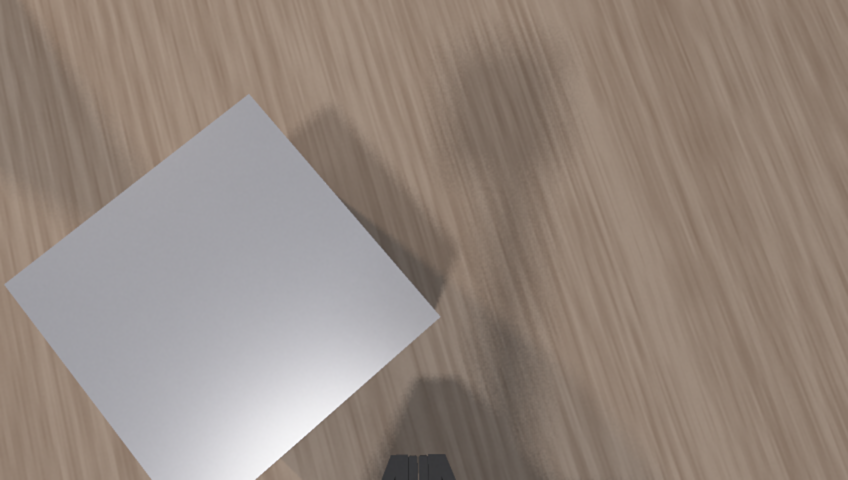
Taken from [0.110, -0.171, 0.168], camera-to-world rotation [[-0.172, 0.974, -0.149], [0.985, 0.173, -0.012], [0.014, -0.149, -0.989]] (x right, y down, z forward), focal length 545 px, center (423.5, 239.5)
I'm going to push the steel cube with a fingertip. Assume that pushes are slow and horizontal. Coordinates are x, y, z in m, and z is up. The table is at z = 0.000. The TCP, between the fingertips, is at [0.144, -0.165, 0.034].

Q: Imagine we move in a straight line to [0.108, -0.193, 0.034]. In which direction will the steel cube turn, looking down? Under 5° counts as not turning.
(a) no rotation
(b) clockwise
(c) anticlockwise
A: c
